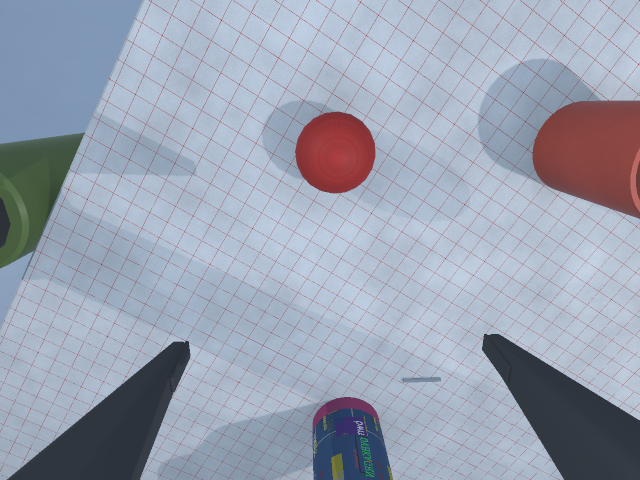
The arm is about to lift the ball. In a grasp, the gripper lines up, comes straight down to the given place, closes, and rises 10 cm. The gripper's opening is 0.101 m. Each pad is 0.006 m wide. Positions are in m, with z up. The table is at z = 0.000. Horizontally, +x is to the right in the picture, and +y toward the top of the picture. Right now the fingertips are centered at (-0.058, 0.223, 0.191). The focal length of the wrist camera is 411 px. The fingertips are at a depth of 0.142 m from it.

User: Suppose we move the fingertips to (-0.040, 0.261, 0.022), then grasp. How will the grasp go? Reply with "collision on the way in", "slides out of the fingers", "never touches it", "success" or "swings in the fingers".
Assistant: success

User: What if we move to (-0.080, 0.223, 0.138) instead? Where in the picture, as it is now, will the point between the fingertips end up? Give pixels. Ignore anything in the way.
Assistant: (282, 282)

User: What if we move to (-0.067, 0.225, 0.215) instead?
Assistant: (313, 386)

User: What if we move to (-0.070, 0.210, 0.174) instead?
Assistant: (304, 352)

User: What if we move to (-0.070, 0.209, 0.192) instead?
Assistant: (303, 381)
